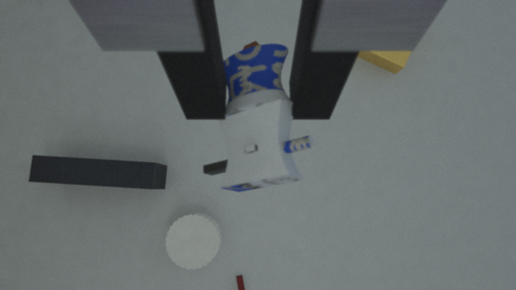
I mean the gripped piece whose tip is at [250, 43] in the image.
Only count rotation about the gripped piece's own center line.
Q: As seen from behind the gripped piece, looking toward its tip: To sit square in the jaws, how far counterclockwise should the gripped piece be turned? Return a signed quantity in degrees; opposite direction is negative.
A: -32
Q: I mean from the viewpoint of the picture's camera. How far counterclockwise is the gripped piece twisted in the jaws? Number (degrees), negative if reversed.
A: 32
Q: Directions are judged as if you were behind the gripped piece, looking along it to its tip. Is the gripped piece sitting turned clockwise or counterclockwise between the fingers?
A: Counterclockwise
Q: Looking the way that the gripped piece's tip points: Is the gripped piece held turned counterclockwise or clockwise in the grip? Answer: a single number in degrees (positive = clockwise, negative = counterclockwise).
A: -32
